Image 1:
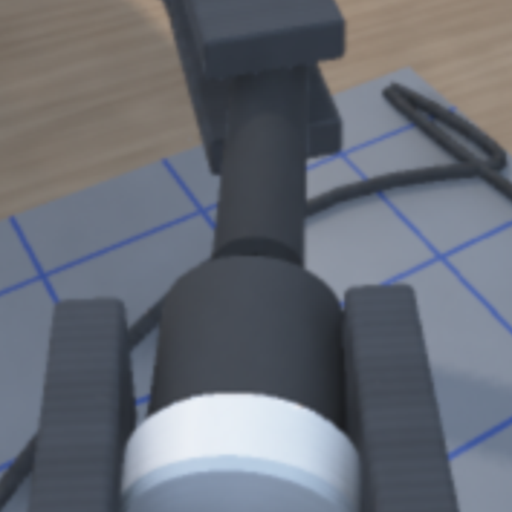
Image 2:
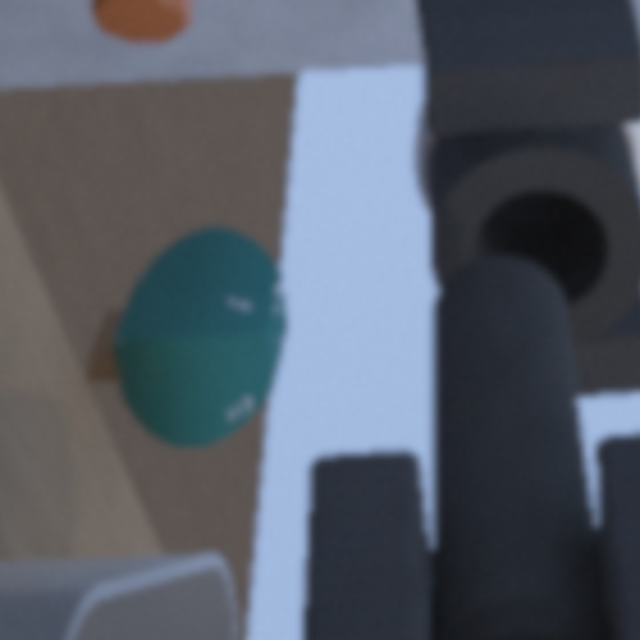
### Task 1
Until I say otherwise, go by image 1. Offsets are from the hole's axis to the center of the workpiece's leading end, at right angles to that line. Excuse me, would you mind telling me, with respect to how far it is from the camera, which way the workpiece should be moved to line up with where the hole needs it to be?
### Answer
Nearer the camera
